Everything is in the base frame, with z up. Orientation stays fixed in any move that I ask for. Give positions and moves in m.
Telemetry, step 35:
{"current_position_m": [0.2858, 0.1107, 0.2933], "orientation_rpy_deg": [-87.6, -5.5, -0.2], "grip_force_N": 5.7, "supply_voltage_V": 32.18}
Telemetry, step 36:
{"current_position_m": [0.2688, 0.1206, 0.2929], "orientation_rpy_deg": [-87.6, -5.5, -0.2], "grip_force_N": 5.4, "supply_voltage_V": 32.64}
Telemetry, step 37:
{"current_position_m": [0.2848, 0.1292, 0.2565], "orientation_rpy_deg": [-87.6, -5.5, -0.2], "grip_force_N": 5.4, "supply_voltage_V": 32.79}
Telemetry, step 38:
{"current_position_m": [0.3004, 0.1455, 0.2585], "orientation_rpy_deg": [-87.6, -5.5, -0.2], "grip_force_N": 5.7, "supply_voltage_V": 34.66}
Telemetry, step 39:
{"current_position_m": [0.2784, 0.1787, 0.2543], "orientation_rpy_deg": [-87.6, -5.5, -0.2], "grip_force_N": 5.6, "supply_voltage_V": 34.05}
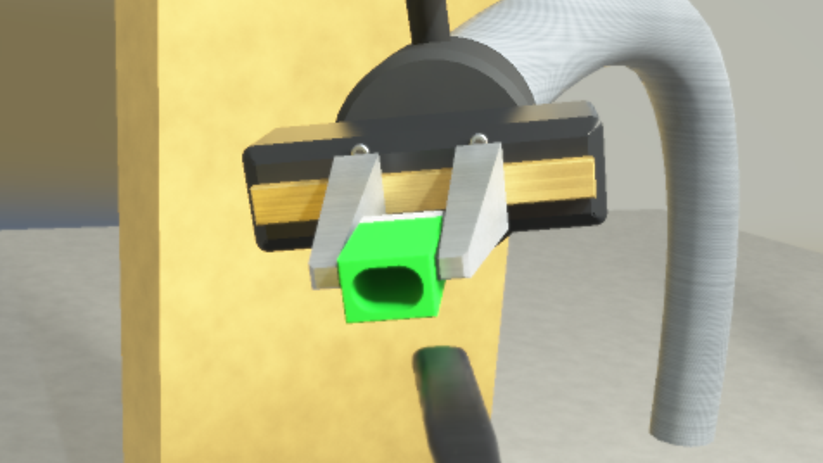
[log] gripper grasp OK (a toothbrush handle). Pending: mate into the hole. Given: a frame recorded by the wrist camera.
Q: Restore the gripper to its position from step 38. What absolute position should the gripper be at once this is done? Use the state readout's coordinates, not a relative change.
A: [0.3004, 0.1455, 0.2585]

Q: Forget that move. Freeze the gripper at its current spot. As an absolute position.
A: [0.2784, 0.1787, 0.2543]

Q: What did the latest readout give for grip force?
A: 5.6 N
